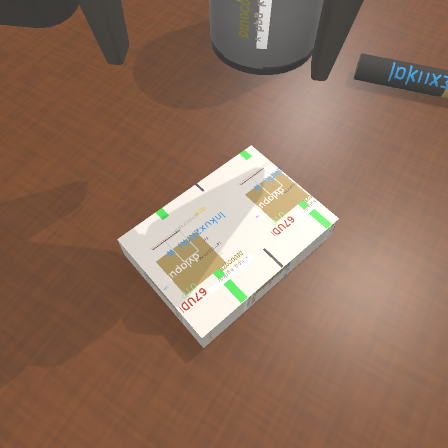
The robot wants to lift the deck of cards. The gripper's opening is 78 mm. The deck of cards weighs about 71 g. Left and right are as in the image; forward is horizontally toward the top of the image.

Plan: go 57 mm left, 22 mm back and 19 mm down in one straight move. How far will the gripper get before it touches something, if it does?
All the way
